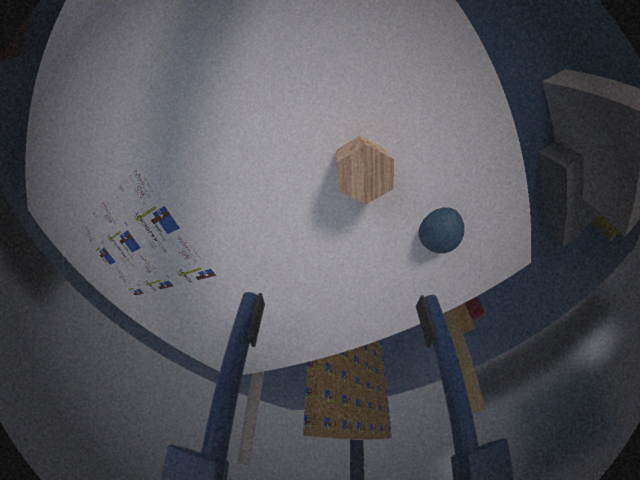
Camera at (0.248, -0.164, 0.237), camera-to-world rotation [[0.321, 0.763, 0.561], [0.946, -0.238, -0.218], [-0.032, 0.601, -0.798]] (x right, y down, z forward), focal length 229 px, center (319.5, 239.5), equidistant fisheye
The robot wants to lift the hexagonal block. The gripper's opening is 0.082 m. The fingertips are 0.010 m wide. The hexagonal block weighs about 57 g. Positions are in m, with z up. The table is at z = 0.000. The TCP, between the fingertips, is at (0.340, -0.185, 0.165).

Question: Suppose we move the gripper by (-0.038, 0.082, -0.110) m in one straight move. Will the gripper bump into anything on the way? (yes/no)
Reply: no
